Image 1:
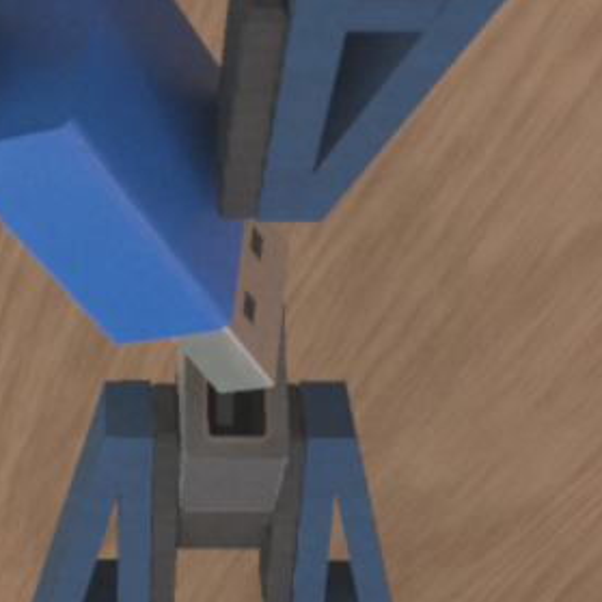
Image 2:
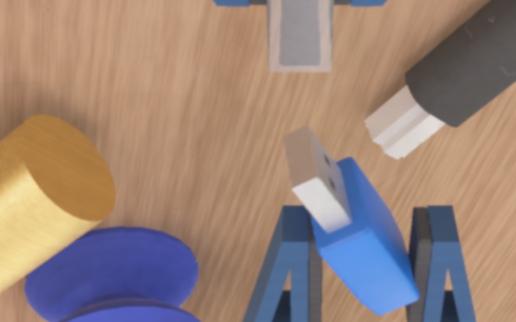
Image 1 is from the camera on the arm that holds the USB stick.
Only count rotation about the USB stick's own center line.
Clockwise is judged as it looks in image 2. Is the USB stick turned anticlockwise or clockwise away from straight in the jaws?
Anticlockwise
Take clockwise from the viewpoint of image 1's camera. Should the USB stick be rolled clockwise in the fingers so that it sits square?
No
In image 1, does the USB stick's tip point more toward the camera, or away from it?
Away
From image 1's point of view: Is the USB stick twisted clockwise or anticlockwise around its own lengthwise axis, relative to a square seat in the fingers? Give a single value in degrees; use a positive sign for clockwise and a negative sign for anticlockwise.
8
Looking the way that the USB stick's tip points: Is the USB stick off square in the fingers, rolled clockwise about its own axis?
Yes
